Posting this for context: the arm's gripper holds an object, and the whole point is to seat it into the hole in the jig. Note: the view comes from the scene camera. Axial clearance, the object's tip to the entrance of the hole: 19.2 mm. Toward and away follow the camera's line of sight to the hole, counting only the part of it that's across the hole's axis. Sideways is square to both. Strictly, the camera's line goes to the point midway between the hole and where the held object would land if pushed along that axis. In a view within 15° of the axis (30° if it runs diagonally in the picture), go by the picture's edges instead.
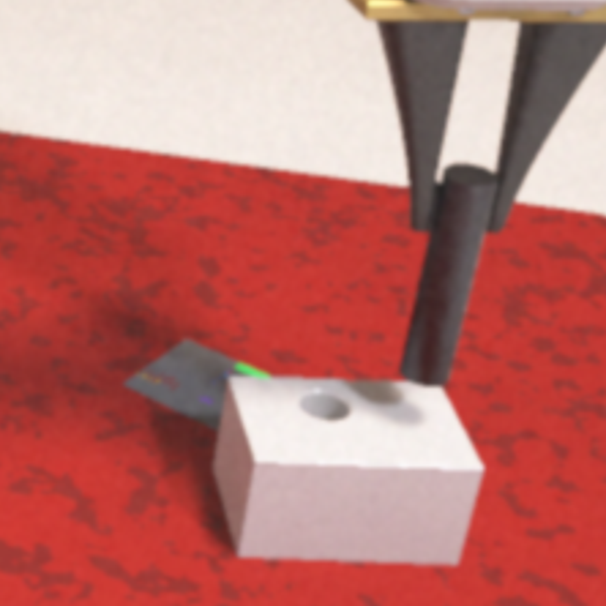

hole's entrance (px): [324, 405]
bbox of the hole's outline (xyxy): [299, 391, 350, 419]
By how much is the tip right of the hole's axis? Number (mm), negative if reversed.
31
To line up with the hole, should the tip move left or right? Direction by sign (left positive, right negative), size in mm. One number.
31
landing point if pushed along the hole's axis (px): [413, 417]
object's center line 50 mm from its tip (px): [451, 254]
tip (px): [424, 374]
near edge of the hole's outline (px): [321, 418]
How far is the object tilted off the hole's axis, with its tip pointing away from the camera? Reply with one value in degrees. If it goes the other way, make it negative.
0
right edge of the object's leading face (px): [449, 379]
